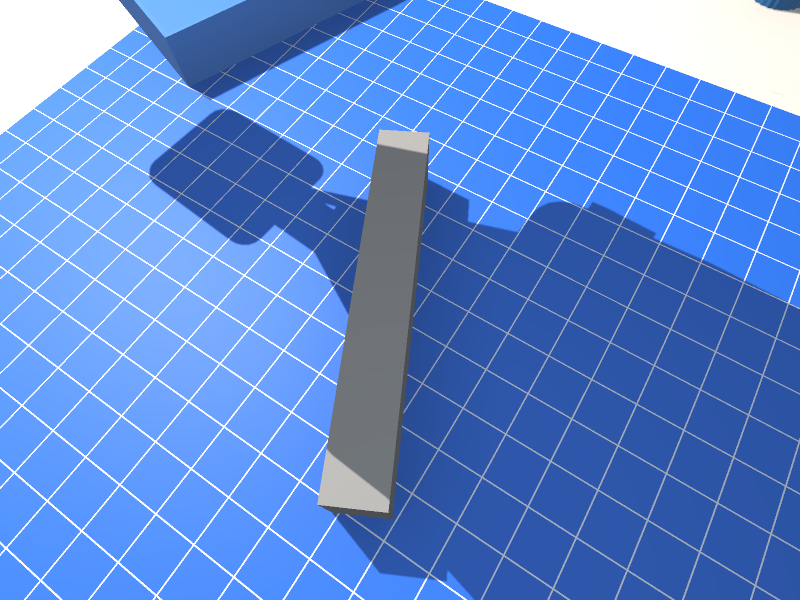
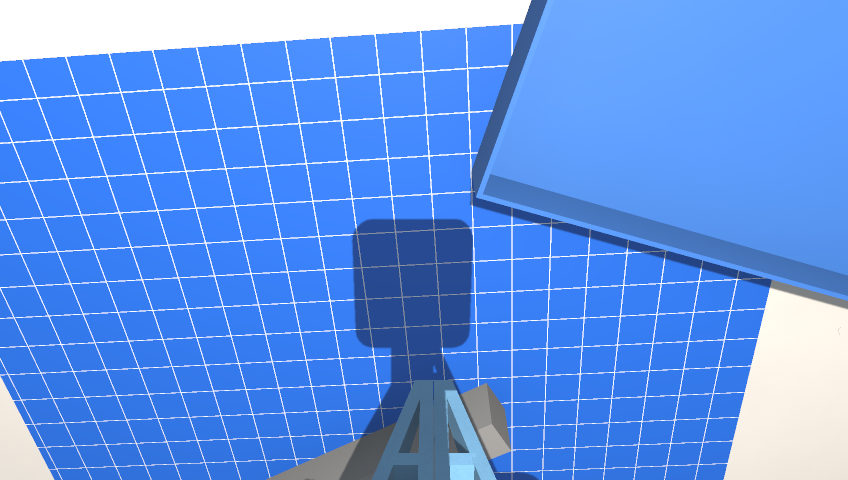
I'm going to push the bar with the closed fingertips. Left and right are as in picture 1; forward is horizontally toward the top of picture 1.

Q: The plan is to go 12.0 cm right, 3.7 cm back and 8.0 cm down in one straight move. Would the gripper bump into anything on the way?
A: No
